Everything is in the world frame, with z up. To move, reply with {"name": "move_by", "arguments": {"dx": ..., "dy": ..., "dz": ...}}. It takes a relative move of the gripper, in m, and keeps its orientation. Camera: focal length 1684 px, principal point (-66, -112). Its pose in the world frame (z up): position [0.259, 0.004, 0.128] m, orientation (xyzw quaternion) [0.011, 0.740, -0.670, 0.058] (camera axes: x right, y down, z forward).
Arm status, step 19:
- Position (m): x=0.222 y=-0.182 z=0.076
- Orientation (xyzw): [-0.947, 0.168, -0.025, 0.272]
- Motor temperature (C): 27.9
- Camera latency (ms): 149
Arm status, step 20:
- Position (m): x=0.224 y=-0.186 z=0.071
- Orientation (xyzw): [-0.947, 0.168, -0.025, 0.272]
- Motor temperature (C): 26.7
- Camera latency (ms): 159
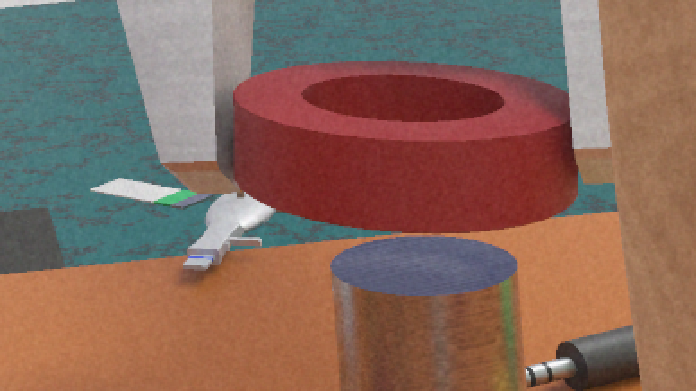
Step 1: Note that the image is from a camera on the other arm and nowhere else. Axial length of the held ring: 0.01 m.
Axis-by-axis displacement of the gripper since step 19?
x=0.002 y=-0.004 z=-0.005
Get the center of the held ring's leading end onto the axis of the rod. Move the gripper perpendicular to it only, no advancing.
{"name": "move_by", "arguments": {"dx": -0.004, "dy": -0.009, "dz": 0.000}}
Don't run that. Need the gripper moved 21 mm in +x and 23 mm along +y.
{"name": "move_by", "arguments": {"dx": 0.021, "dy": 0.023, "dz": 0.000}}
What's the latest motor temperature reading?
26.7 C
